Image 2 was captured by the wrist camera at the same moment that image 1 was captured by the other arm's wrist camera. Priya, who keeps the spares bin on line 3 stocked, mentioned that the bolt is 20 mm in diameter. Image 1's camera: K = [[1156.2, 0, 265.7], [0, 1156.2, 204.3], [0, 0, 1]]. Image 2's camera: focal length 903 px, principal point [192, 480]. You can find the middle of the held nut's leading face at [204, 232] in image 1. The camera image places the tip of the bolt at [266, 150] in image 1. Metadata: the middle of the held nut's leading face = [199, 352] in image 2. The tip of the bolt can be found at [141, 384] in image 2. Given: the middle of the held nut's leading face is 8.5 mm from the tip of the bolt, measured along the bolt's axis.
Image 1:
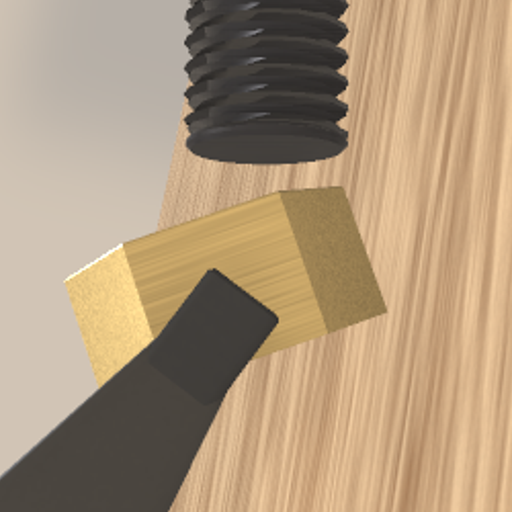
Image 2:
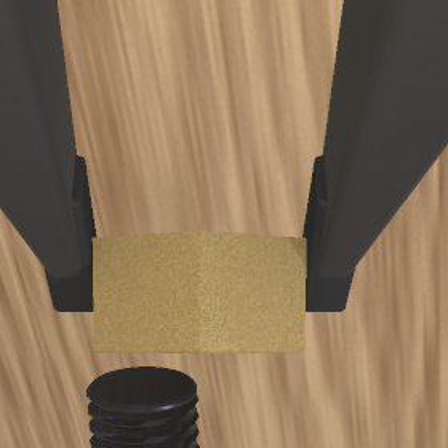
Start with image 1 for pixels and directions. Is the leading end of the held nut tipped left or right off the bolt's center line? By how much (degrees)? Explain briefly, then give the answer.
Leading end at [204, 232]
10 mm back along its center line: [229, 307]
If it were straight, that would be at [203, 311]
The difference has a component of 26.2 px right
At about 8.03 px/mm, that's 26.2 / 8.03 = 3.3 mm
Its rear end leans asin(3.3 / 10) = 19° that way, so its leading end points left
=> Left, 19°

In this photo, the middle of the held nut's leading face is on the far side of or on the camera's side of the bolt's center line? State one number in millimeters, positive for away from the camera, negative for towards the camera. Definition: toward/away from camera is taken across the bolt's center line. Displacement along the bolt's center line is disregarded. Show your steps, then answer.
Image 1: leading end at [204, 232], bolt at [266, 150]
Image 2: leading end at [199, 352], bolt at [141, 384]
Let g be the gap along the axis, d the offset away from image 1's camera, and s the offset to the right in image 1
s ≈ -7.6 mm
In image 1 it looks 10.2 mm out along the axis: 0.98 g + 0.19 d + 0.01 s = 10.2
In image 2 it looks 9.5 mm across the axis (right is positive): 1.0 d + 0.08 s = 9.5
Solving: g = 8.5 mm, d = 10.1 mm
=> 10.1

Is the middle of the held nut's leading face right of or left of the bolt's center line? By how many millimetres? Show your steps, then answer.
Leading end at [204, 232], bolt at [266, 150]
Gap along the axis ≈ 8.5 mm
Pushed straight on, it lands at [204, 165]
Its miss has a component of 61.7 px left
Scale that way ≈ 8.15 px/mm
Offset = 61.7 / 8.15 = 7.6 mm
=> Left, 7.6 mm

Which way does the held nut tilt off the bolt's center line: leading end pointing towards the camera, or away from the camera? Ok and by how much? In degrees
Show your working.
If it were straight, the held nut would be seen about 83° from end-on
It's seen about 84° from end-on
Its rear end leans 84 - 83 = 1° away from the camera, so its leading end points towards the camera
=> Towards, 1°
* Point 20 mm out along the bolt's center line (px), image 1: [266, 320]
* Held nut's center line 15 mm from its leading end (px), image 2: [199, 257]
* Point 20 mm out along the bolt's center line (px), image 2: [136, 270]
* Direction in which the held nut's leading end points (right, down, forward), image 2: [0.00, 0.99, 0.15]
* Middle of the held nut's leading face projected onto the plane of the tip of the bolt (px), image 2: [199, 400]

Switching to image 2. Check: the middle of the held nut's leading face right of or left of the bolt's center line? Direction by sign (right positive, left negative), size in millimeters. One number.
9.8

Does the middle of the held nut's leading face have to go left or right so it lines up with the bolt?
Left
